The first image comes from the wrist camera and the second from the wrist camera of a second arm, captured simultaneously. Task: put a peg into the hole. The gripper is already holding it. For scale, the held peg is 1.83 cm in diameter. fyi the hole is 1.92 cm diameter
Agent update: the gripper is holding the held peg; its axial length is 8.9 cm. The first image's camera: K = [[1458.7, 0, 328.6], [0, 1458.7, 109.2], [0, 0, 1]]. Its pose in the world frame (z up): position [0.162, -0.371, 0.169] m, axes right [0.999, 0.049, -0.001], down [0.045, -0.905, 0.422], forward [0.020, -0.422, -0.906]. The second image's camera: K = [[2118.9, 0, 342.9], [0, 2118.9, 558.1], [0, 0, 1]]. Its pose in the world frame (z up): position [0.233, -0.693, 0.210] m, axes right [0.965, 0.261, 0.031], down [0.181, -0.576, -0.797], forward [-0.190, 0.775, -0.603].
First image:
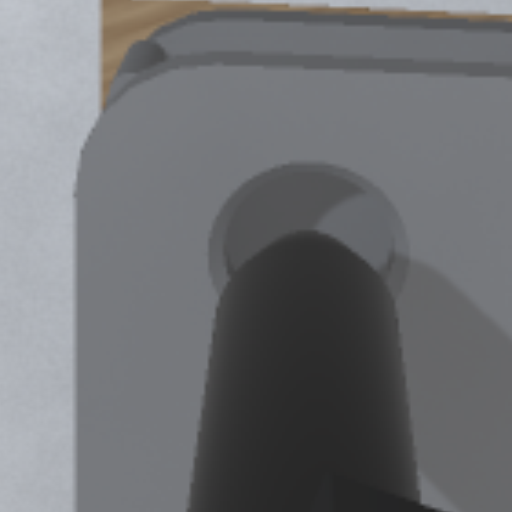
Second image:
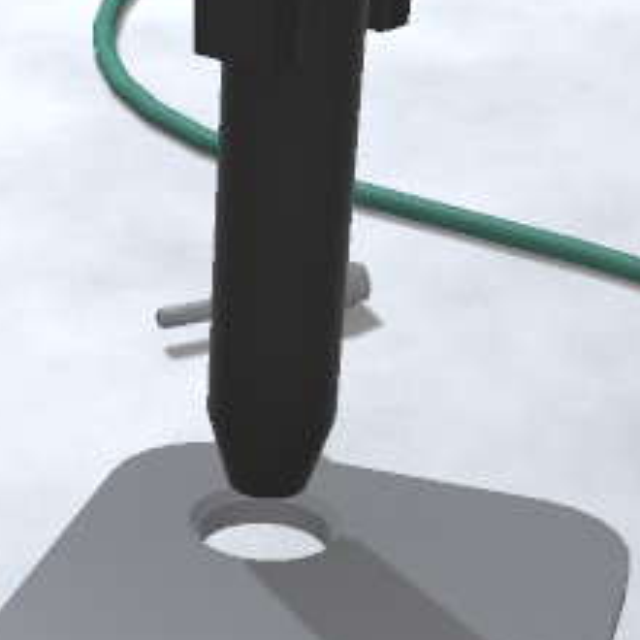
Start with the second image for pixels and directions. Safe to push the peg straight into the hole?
Yes. It's lined up and straight, so slide it straight in.
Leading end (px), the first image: (306, 280)
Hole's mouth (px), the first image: (308, 257)
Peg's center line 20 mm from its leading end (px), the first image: (305, 368)
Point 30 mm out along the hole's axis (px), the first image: (305, 386)
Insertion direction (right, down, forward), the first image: [-0.01, -0.30, 0.95]
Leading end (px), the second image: (267, 480)
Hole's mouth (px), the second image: (266, 521)
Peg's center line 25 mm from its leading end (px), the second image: (277, 319)
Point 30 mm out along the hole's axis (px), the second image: (276, 331)
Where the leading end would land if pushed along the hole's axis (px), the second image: (265, 520)
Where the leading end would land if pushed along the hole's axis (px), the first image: (307, 255)
